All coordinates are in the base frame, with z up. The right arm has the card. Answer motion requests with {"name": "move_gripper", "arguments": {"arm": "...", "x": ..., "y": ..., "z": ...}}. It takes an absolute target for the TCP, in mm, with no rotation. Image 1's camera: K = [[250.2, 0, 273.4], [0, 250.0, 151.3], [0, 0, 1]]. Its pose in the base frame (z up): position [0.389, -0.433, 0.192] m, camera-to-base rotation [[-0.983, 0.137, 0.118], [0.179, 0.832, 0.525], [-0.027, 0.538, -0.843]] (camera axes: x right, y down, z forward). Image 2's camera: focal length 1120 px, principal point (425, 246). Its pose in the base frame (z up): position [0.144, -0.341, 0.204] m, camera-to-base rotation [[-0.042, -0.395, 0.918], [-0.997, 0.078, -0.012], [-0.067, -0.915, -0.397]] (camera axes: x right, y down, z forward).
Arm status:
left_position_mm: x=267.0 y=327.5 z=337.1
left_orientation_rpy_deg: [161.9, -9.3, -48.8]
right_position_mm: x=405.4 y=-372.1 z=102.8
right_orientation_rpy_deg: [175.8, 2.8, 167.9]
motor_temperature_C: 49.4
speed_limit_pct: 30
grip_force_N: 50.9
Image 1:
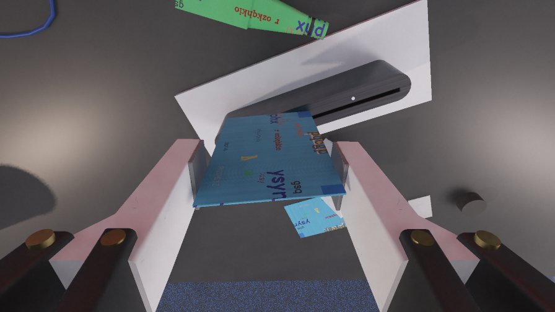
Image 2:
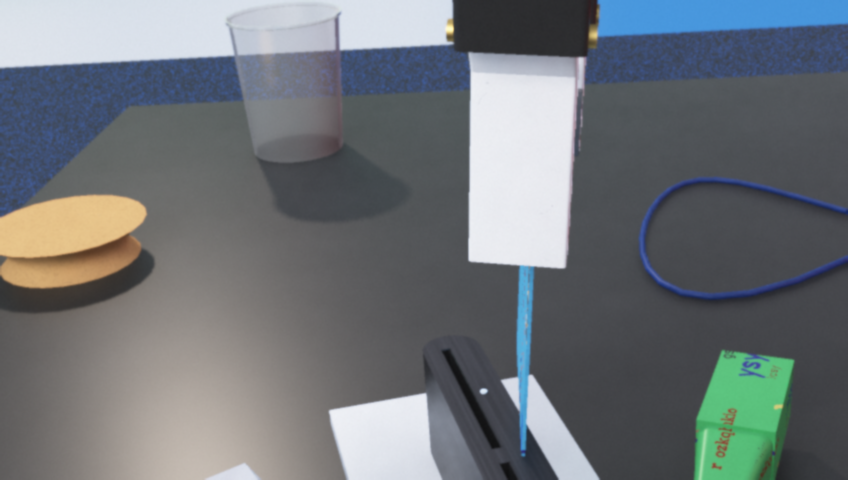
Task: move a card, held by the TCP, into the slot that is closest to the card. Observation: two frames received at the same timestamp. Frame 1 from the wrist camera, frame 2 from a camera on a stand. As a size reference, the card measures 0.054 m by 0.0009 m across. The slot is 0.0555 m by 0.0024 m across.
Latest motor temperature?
49.4 C
